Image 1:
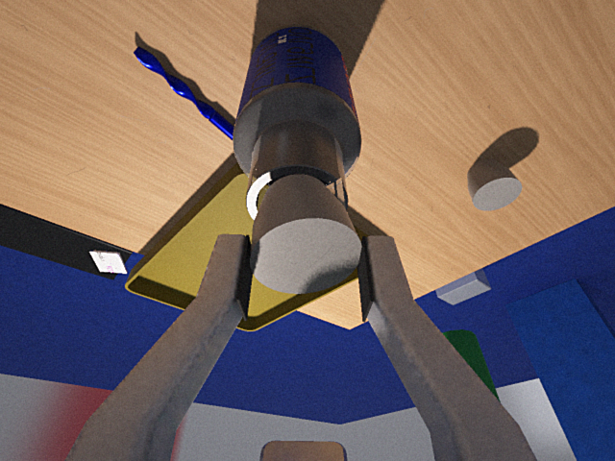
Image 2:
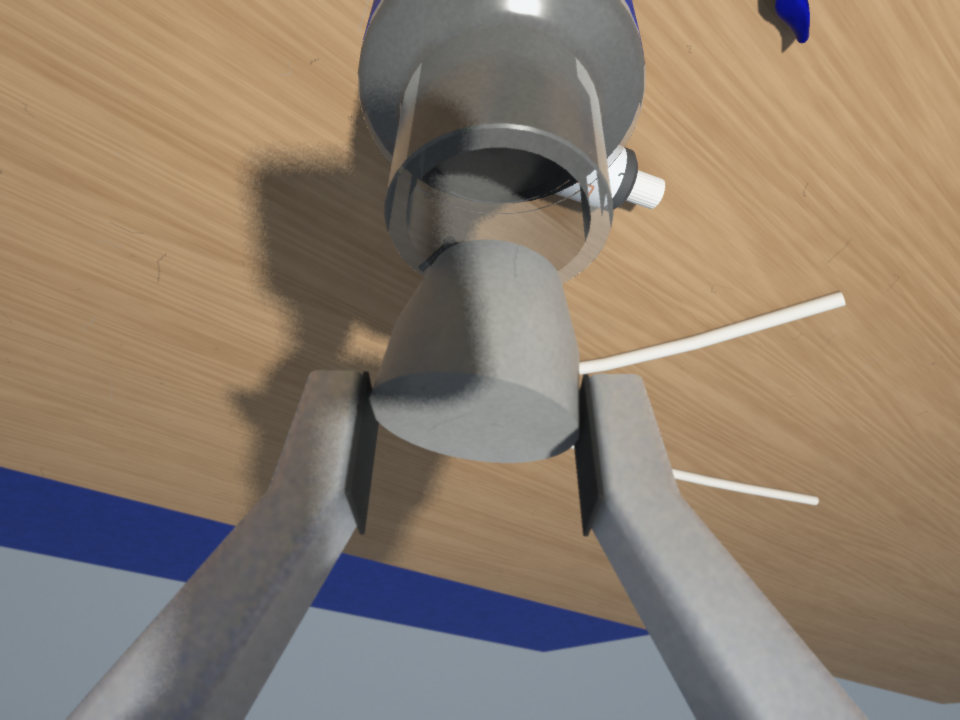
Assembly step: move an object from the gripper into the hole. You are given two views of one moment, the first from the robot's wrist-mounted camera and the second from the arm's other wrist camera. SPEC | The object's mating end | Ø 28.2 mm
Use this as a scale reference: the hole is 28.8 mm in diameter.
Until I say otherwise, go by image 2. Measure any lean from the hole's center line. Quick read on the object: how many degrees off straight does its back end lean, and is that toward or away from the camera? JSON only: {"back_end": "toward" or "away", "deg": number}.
{"back_end": "away", "deg": 5}
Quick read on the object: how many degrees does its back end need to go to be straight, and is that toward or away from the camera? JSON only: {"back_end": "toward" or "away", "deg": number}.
{"back_end": "toward", "deg": 5}
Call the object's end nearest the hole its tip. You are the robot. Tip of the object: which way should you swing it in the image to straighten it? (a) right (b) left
b
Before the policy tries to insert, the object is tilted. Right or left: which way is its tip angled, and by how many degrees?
Right, 7 degrees
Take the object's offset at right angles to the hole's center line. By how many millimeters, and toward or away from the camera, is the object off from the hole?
7 mm away from the camera.
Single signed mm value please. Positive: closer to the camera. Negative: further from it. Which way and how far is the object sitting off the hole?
-7
